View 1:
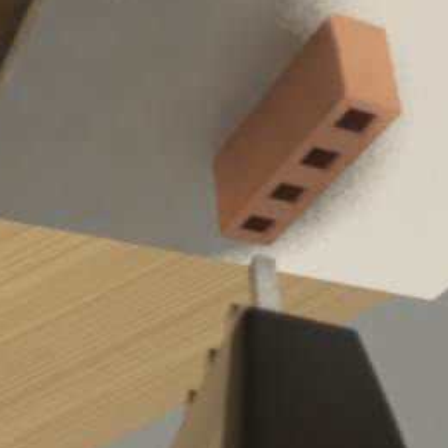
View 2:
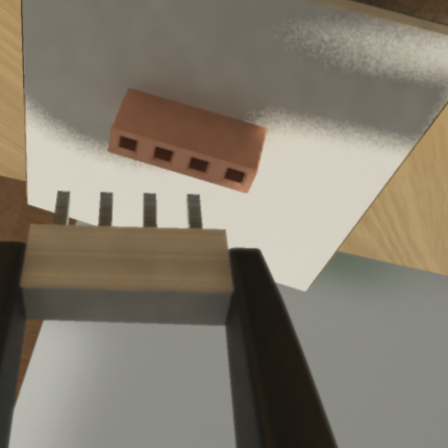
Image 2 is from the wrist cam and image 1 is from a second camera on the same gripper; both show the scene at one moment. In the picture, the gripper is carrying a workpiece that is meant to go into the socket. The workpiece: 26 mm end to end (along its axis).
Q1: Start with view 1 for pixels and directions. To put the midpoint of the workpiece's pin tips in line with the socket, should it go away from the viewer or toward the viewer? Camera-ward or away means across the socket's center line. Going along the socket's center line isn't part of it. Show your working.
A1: View 1: leading end at (226, 334), socket at (303, 179)
View 2: leading end at (128, 197), socket at (180, 161)
Let g be the gap along the axis, d the offset away from view 1's camera, and s the offset to the right in view 1
s ≈ -11.7 mm
In view 1 it looks 16.9 mm out along the axis: 0.83 g + 0.56 d + 0.03 s = 16.9
In view 2 it looks -7.1 mm across the axis (right is positive): -0.83 d + 0.56 s = -7.1
Solving: g = 20.3 mm, d = 0.7 mm
So: toward

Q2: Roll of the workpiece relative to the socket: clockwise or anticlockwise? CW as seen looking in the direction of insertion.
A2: anticlockwise

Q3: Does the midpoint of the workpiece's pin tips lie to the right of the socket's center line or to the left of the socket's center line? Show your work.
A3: Leading end at (226, 334), socket at (303, 179)
Gap along the axis ≈ 20.3 mm
Pushed straight in, it lands at (213, 193)
Its miss has a component of 91.4 px to the left
Scale that way ≈ 7.85 px/mm
Offset = 91.4 / 7.85 = 11.6 mm
So: left

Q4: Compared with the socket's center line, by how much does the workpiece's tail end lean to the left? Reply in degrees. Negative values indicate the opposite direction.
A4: 1

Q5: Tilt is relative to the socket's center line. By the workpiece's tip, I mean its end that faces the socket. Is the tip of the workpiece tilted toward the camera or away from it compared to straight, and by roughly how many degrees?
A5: Away from the camera, 18°

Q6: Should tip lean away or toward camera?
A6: toward
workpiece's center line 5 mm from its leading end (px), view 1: (227, 365)
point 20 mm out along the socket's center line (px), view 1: (323, 318)
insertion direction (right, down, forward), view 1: [-0.07, -0.88, 0.47]
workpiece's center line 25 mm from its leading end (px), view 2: (125, 304)
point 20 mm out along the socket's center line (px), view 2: (156, 234)
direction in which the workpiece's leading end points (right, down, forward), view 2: [0.04, -0.72, 0.70]
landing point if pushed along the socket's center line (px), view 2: (156, 122)
